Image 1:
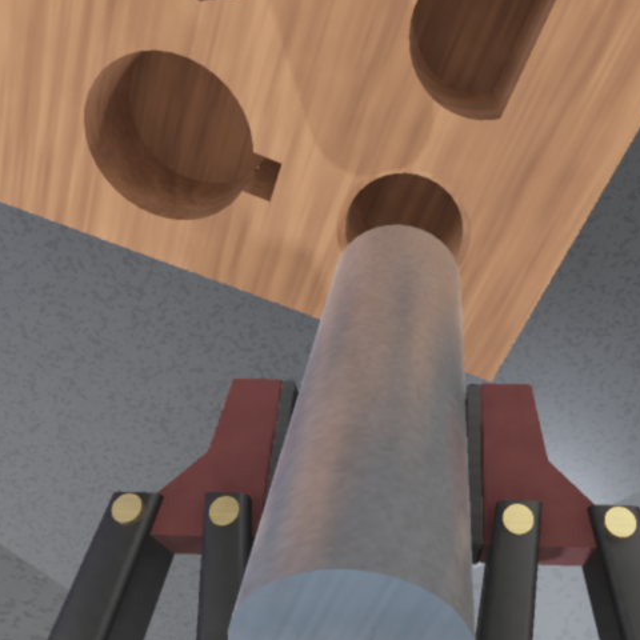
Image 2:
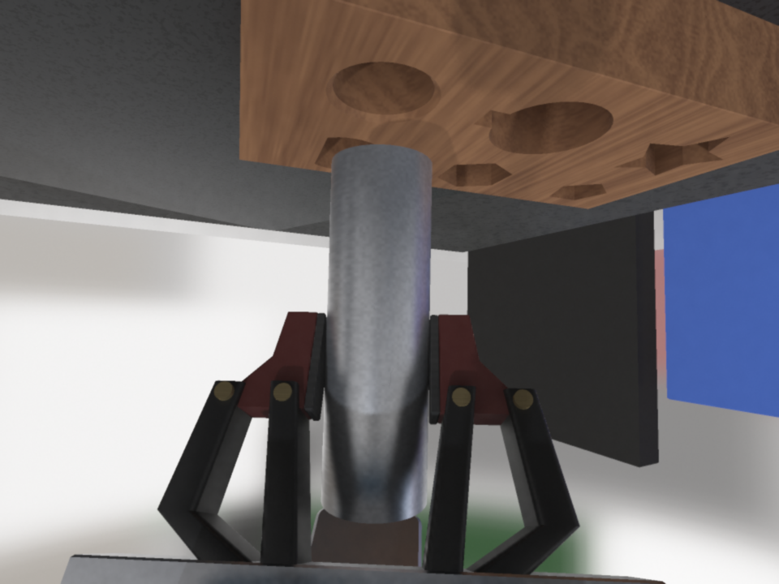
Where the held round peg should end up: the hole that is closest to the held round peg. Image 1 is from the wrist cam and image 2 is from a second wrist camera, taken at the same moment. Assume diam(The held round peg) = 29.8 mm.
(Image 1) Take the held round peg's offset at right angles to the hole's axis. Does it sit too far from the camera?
Yes.
